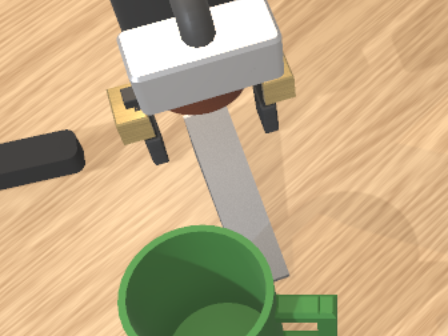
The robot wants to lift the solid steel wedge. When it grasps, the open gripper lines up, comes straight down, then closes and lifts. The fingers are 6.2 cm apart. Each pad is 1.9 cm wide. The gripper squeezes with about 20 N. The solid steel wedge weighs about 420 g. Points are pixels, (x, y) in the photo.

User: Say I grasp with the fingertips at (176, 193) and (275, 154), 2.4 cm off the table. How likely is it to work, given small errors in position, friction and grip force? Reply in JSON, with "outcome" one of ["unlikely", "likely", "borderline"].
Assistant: {"outcome": "borderline"}
